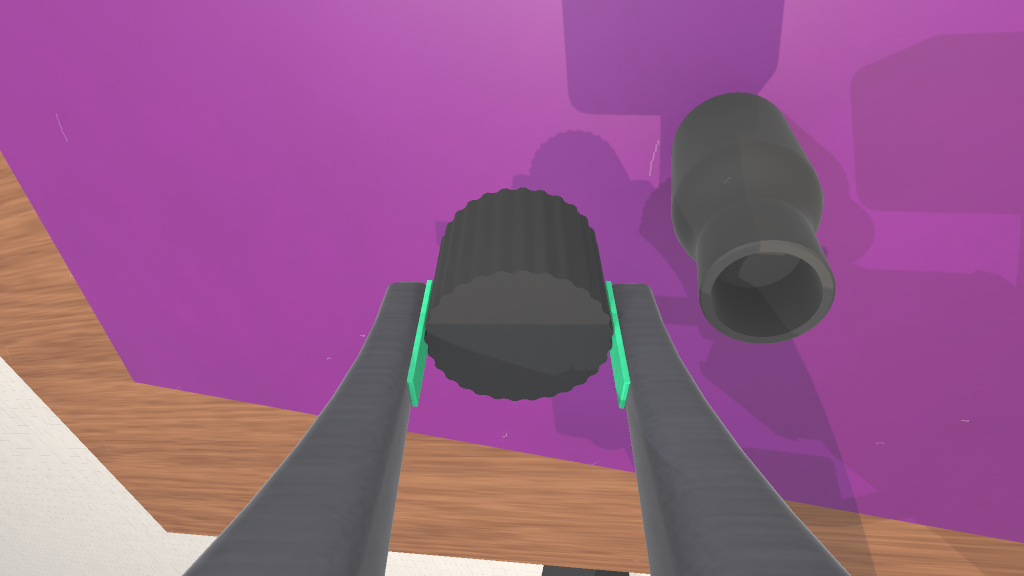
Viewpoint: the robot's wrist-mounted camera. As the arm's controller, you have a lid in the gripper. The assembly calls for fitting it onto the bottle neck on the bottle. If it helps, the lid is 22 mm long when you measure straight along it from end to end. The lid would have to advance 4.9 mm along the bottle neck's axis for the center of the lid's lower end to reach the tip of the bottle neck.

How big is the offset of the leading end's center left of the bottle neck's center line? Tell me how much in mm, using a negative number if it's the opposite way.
44

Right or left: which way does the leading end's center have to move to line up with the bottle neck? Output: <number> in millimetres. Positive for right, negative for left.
44

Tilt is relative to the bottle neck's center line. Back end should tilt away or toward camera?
toward
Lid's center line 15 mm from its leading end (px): (518, 313)
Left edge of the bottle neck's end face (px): (702, 290)
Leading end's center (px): (519, 256)
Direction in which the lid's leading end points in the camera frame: [0.01, -0.66, 0.75]
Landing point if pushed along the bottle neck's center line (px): (525, 243)

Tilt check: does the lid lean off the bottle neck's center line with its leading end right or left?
Left

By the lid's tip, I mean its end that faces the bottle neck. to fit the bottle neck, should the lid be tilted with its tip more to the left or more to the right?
right

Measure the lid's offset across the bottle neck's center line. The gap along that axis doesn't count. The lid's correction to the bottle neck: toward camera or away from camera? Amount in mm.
Away from camera, 7 mm.

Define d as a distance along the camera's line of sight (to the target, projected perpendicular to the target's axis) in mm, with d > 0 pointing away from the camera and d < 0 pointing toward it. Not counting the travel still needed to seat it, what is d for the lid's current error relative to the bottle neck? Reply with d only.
-7
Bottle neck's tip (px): (764, 296)
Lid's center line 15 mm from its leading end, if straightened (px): (497, 302)
